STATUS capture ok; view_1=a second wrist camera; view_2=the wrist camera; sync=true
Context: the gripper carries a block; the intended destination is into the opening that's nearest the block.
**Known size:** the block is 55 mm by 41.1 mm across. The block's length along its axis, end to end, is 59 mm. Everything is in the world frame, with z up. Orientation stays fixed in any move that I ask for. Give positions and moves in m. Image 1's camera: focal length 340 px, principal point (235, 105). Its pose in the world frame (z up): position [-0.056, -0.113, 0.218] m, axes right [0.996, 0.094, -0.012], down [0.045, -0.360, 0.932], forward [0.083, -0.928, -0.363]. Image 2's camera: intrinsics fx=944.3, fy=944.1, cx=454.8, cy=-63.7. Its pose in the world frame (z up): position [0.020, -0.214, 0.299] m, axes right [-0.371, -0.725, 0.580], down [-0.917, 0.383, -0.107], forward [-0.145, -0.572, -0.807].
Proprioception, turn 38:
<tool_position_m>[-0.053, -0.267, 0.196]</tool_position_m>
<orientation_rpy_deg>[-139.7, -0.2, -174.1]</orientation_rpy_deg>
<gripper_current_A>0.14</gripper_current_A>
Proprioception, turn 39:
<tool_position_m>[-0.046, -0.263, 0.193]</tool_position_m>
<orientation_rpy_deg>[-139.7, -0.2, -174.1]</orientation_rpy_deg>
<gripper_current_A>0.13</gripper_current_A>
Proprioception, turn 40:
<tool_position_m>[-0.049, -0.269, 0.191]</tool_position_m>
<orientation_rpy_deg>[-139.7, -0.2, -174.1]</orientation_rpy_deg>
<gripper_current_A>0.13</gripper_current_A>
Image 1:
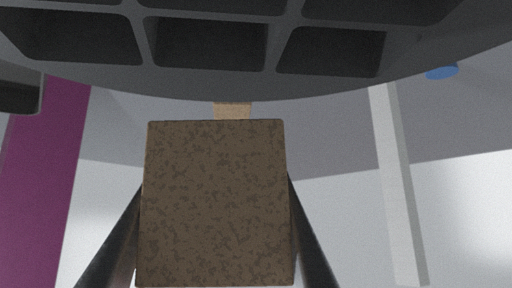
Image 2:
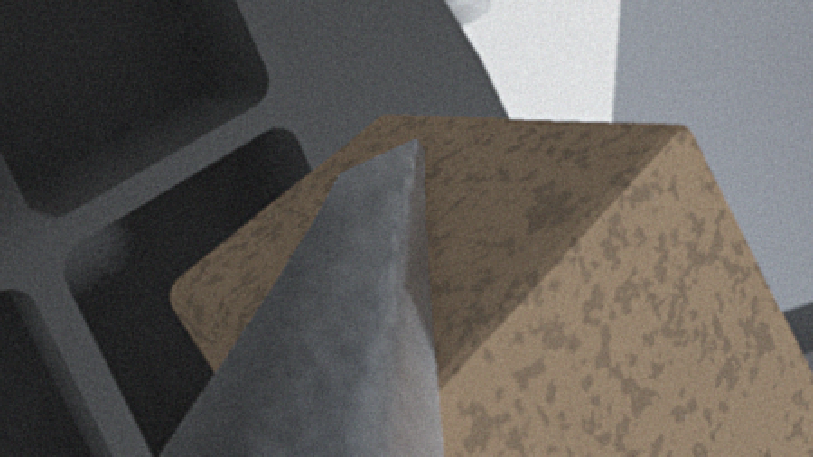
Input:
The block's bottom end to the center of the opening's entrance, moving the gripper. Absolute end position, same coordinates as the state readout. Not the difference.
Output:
[-0.054, -0.264, 0.150]

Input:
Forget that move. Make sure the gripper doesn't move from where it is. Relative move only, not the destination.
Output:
[0.000, 0.000, 0.000]
